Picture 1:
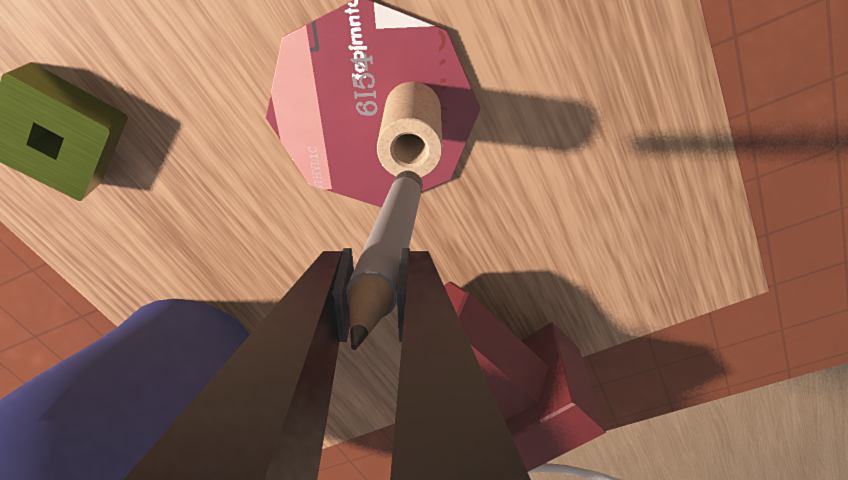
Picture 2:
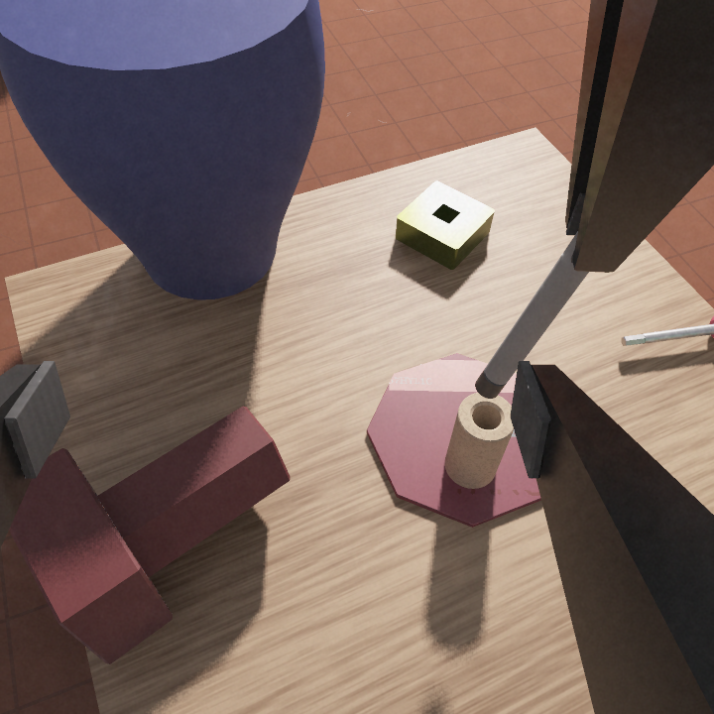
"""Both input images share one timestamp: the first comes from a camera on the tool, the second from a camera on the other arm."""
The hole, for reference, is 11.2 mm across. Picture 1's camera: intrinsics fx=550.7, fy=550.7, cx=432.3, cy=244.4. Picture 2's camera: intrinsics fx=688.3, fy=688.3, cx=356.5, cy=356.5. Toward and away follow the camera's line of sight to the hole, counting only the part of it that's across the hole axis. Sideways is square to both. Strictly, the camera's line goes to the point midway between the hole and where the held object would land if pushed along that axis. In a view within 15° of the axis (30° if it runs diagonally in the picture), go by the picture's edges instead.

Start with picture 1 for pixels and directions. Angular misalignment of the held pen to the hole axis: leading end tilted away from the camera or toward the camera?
away
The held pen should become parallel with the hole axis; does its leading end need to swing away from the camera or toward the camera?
toward
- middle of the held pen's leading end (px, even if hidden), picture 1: [408, 184]
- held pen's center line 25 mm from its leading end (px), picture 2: [515, 348]
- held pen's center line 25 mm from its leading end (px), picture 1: [401, 206]
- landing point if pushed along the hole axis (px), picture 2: [477, 415]
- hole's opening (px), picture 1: [409, 150]
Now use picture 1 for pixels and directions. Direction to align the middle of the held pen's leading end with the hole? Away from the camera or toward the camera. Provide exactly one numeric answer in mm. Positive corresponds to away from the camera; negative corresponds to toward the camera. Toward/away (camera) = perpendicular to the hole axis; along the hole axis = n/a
-4
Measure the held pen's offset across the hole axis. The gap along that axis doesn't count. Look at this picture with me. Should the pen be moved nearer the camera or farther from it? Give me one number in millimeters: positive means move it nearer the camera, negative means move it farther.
+4 mm
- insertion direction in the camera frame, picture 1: [0.00, -0.55, 0.84]
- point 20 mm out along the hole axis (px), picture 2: [497, 387]
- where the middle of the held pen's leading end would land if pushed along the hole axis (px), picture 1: [410, 160]
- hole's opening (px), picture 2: [487, 415]
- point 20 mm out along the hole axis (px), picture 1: [407, 176]
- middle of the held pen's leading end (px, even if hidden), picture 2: [485, 389]
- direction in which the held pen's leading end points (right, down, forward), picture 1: [0.04, -0.34, 0.94]
